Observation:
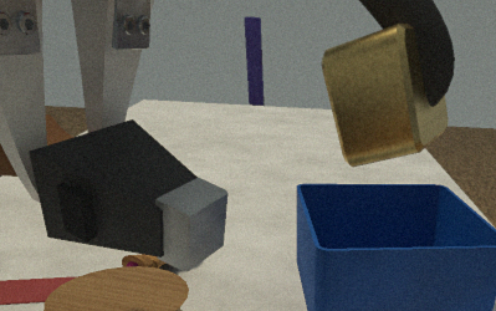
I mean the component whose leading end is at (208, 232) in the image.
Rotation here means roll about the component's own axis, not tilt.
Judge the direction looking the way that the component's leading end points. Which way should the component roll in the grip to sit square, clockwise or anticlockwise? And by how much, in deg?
4 degrees anticlockwise
